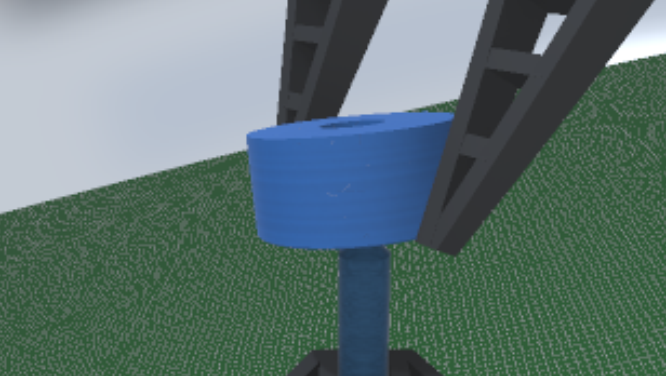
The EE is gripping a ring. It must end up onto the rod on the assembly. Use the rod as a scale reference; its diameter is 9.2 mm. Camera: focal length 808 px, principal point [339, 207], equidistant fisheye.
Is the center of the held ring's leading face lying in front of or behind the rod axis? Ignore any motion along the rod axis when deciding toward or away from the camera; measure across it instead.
Behind

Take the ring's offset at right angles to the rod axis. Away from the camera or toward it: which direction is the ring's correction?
Toward the camera.

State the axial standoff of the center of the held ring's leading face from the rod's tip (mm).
2.8 mm

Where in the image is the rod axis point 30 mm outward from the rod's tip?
[366, 68]

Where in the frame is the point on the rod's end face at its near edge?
[364, 247]

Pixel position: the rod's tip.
[364, 242]

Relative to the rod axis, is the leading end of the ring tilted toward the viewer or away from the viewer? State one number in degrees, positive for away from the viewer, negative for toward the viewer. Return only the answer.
-6

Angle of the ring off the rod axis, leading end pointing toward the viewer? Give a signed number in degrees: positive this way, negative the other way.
6

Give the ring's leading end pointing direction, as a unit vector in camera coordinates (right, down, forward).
[0.09, 0.98, 0.19]

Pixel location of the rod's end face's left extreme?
[349, 241]

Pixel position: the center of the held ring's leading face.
[361, 223]

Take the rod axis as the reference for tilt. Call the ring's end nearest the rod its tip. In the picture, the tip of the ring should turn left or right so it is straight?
left

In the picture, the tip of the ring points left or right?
right

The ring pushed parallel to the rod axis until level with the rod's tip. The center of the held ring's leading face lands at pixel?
[361, 238]

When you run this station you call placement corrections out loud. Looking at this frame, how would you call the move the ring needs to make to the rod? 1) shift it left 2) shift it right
2

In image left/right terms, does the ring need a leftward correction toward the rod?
No
